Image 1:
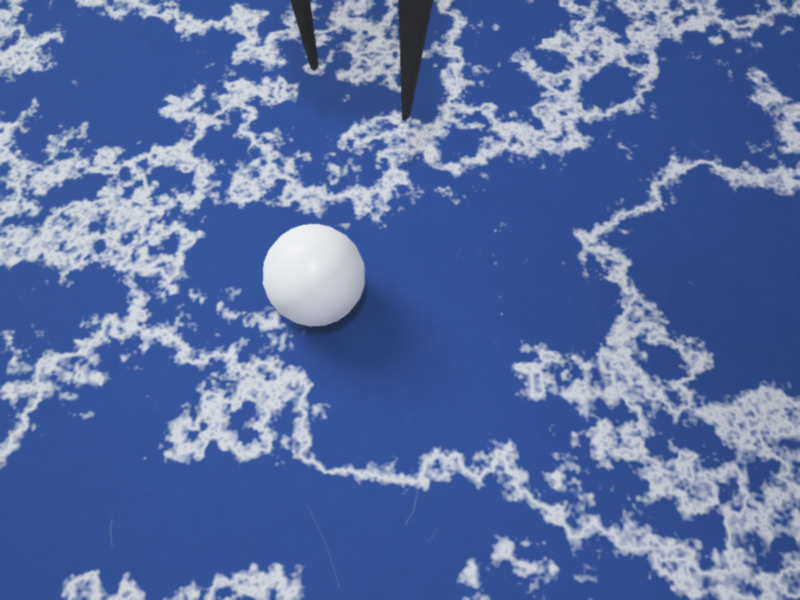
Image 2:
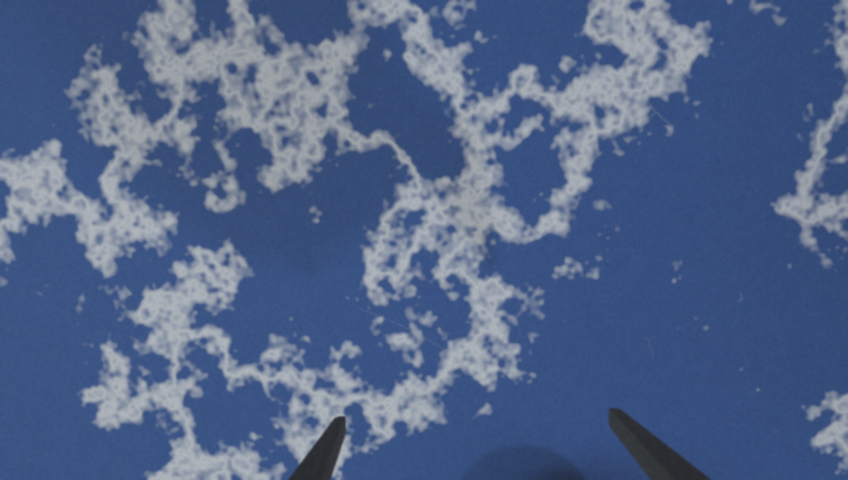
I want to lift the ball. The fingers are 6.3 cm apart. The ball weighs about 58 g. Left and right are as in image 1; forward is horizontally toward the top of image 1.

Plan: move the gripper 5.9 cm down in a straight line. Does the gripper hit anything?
No
